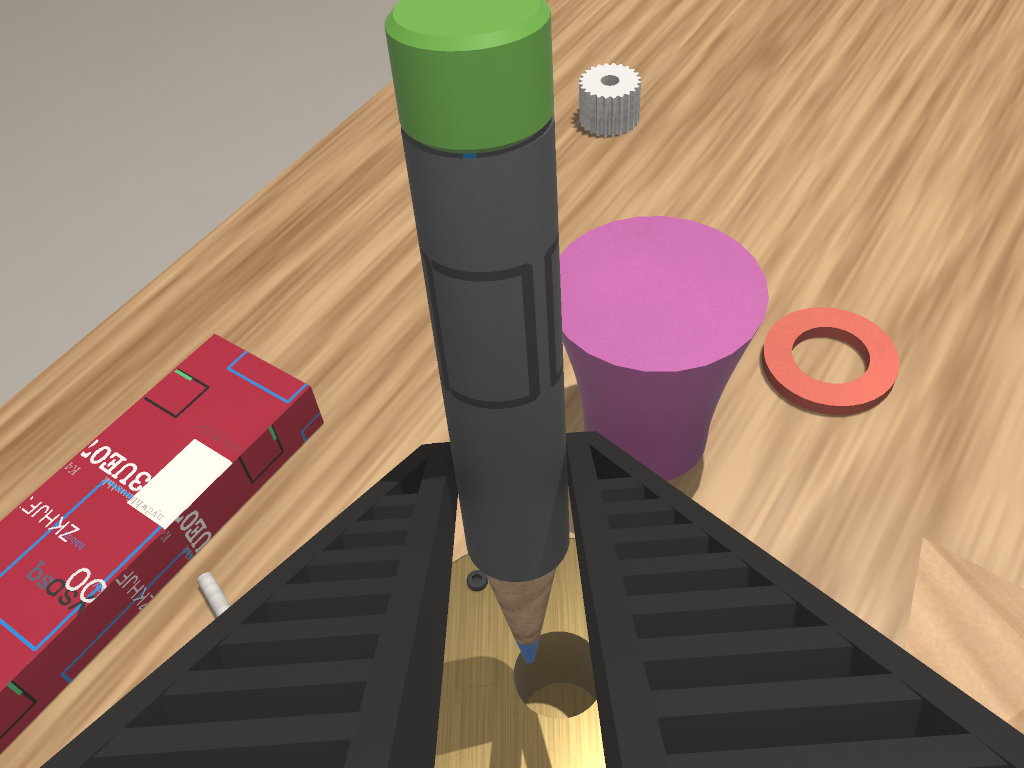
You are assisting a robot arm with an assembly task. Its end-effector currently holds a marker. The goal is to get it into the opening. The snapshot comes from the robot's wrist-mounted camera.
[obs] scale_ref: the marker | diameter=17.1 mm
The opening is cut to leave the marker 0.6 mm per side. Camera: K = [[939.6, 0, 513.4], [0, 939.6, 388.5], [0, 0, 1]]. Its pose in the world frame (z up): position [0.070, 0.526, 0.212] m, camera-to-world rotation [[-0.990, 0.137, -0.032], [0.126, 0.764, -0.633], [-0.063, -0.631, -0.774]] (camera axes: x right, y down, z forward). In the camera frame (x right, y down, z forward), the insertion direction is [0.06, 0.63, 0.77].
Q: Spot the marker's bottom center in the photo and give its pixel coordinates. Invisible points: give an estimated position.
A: (529, 659)
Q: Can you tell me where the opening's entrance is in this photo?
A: (558, 673)
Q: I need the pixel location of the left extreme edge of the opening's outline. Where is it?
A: (513, 677)
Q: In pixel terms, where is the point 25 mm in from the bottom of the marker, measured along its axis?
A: (522, 582)
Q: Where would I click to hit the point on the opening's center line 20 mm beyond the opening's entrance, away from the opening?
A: (556, 630)
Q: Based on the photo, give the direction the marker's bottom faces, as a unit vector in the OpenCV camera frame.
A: [0.06, 0.73, 0.68]
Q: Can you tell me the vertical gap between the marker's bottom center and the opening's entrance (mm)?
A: 10.3
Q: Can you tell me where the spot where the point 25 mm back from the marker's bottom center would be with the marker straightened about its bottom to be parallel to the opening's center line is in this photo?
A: (522, 600)
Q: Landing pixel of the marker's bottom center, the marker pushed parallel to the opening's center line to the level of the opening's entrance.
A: (532, 680)
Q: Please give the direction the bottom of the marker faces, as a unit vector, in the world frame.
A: [0.02, 0.13, -0.99]
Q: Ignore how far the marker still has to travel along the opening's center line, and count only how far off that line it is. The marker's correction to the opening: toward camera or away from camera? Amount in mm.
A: Away from camera, 0.9 mm.
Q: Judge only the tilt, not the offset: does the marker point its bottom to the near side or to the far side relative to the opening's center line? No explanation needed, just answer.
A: near side
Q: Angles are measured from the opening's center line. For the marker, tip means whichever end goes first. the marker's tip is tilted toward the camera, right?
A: yes
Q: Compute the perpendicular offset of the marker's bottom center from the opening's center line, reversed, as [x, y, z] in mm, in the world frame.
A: [-5.5, -0.6, 0.0]
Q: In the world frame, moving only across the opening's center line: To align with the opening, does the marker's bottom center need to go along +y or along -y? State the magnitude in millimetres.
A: 0.6 mm -y
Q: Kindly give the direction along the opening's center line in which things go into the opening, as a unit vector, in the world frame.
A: [0.00, 0.00, -1.00]
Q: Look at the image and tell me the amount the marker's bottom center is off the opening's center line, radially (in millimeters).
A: 5.5
